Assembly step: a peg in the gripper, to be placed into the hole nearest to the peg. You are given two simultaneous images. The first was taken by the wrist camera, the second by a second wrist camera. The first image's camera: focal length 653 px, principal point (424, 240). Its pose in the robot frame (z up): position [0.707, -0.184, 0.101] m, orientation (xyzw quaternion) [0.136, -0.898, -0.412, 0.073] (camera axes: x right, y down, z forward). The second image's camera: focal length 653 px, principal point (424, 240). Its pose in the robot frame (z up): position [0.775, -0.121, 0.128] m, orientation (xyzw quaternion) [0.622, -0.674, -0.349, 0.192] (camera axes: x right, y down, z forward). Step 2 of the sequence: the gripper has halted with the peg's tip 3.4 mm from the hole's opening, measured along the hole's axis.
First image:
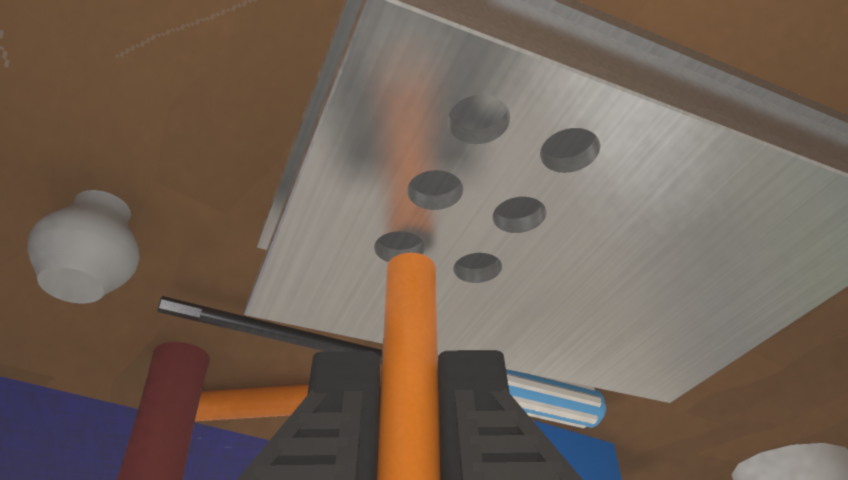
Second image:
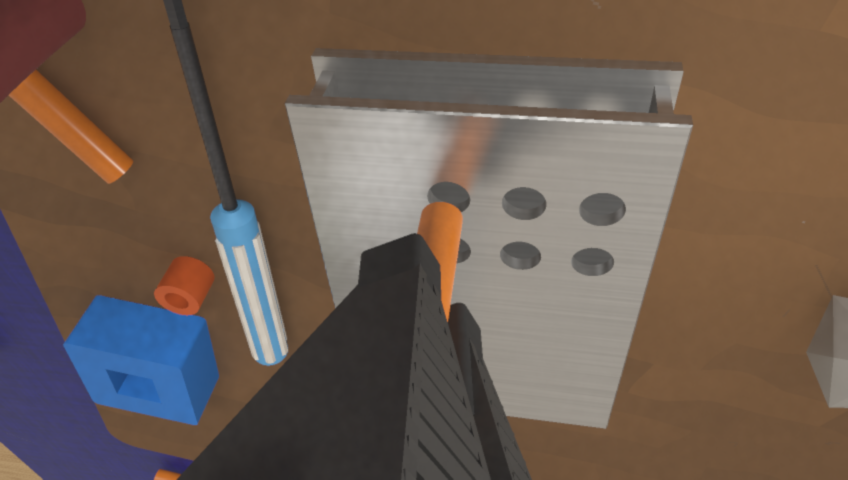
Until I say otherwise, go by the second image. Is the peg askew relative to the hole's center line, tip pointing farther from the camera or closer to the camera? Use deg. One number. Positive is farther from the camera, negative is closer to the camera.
2

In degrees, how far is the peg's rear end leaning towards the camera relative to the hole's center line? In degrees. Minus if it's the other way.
2

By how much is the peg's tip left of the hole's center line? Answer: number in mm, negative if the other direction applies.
0.5

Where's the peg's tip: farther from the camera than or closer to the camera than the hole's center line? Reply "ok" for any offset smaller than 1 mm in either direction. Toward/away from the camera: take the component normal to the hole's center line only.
Farther

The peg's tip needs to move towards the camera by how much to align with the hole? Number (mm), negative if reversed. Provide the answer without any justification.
2.9
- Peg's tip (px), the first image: (411, 269)
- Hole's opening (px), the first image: (399, 248)
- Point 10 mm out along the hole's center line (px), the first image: (399, 291)
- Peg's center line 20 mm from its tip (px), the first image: (410, 361)
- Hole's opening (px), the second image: (448, 198)
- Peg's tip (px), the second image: (441, 217)
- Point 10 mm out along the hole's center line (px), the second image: (441, 230)
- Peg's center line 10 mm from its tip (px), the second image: (435, 249)
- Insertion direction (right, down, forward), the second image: [0.17, -0.71, 0.68]
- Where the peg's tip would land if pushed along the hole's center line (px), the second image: (444, 207)
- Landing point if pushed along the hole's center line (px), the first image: (411, 255)

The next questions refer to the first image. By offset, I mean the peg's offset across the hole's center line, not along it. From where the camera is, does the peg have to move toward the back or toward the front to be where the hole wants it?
front
